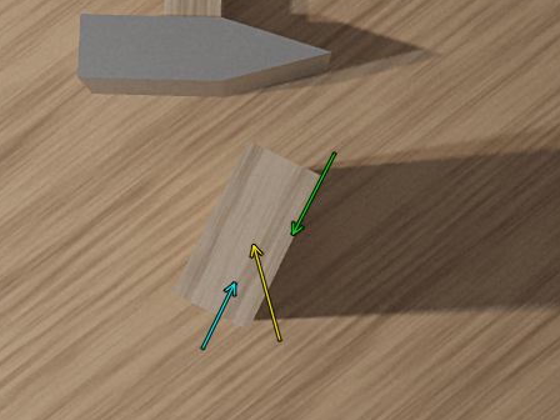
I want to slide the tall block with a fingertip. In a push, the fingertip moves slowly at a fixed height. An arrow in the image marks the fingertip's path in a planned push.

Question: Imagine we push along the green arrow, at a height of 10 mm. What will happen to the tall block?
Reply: It slides, and turns clockwise by about 15° (seen from above).
